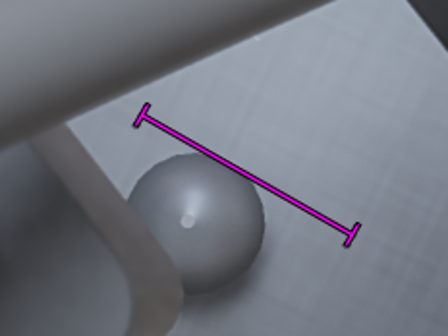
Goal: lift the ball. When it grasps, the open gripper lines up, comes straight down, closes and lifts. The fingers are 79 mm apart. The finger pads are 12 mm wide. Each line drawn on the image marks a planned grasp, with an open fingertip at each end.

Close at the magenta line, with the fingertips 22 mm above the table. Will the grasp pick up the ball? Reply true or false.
false
